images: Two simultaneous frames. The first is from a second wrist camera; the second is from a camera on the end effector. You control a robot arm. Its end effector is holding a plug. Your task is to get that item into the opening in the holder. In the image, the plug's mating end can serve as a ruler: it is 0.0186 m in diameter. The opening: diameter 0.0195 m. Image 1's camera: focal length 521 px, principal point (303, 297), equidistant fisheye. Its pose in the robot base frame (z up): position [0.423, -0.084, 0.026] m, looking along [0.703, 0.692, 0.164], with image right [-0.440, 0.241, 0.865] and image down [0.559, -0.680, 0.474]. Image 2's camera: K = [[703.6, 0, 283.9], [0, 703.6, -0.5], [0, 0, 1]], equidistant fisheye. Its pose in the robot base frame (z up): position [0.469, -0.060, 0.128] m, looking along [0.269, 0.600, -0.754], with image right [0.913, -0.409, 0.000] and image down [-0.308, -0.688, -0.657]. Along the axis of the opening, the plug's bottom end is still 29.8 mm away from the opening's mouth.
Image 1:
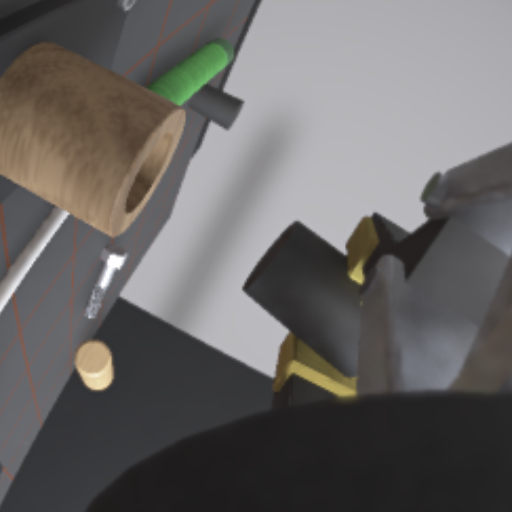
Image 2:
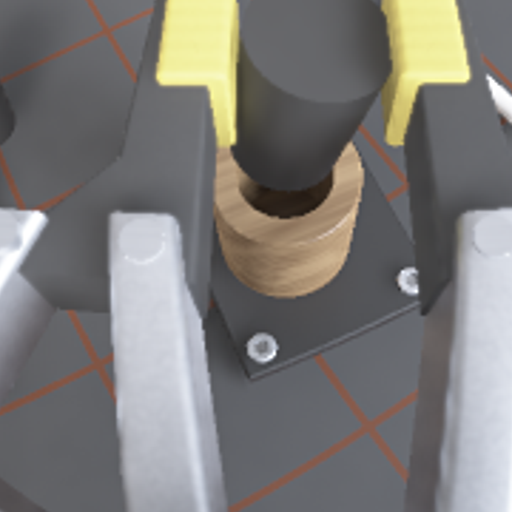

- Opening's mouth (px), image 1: (149, 173)
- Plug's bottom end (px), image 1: (269, 255)
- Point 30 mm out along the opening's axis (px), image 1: (274, 241)
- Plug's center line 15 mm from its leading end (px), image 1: (329, 302)
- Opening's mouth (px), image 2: (285, 173)
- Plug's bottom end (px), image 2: (284, 141)
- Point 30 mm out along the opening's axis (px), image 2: (285, 89)
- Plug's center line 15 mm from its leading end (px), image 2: (302, 88)
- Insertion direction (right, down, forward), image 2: [0.00, 0.66, 0.75]
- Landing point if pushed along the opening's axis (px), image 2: (284, 217)
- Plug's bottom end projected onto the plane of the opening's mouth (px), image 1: (134, 180)

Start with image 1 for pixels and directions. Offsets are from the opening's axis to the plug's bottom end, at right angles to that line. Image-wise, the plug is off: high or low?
Low

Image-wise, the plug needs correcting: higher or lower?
Higher

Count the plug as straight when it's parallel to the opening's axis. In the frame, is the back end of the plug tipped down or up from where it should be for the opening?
down

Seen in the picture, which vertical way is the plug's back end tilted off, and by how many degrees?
Down, 9.3°

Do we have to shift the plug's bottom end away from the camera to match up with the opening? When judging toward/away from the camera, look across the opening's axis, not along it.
Yes
